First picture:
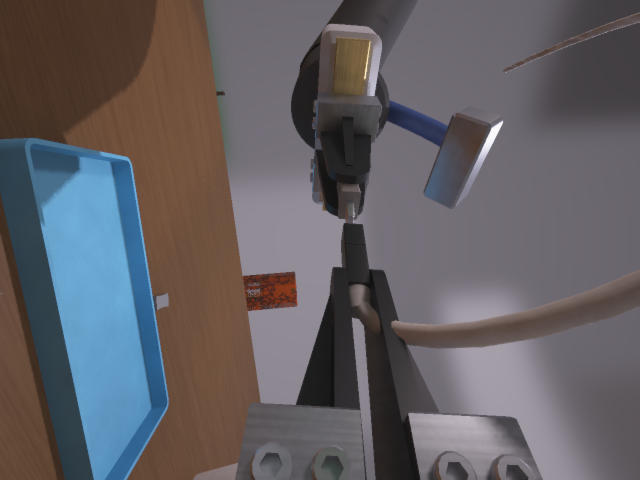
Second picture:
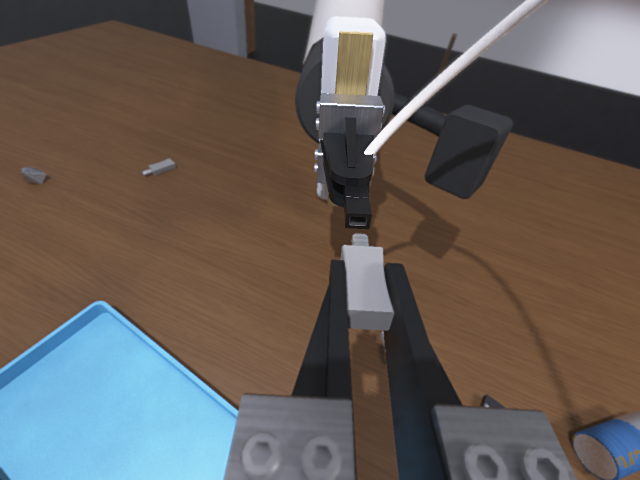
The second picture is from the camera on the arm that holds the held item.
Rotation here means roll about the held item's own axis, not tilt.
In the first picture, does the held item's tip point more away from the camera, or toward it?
toward
